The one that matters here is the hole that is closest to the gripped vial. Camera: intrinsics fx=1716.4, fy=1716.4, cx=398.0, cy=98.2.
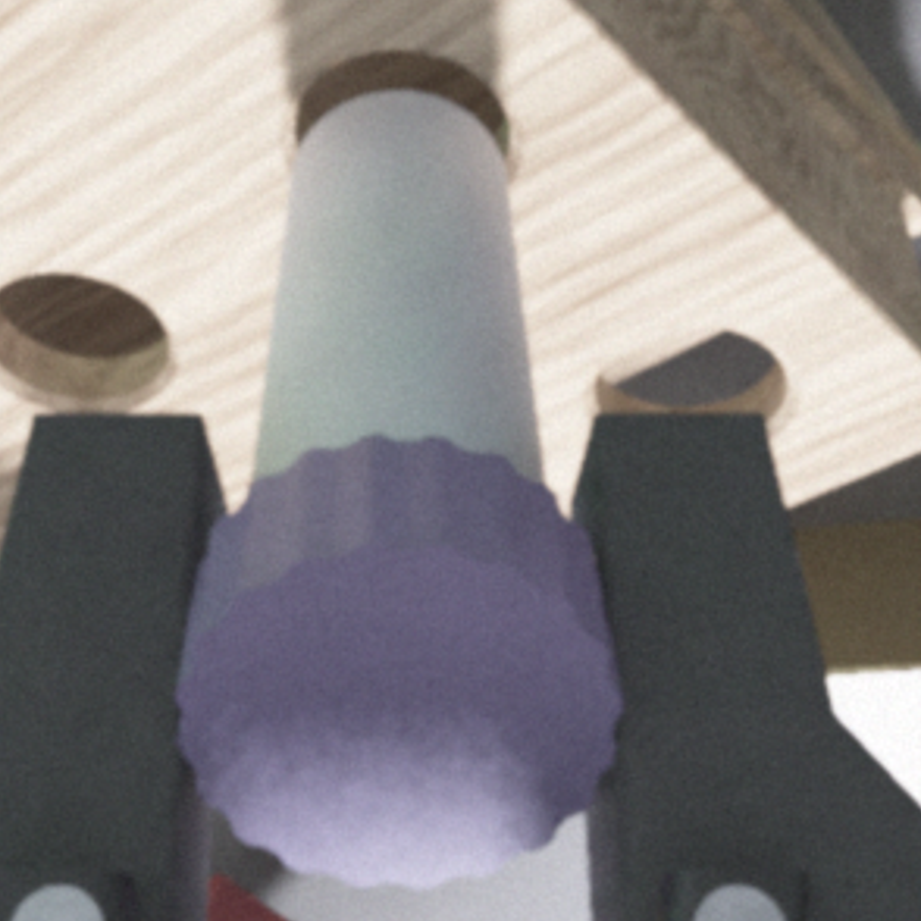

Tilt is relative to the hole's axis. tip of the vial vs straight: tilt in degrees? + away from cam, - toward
+17.5°
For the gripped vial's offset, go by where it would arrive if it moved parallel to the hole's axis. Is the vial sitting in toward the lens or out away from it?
out
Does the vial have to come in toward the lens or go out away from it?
in
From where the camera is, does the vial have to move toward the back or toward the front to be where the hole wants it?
front
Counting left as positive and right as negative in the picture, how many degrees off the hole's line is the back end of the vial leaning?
-2.0°
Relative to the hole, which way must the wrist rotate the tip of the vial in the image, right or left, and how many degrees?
Right, 2.0 degrees
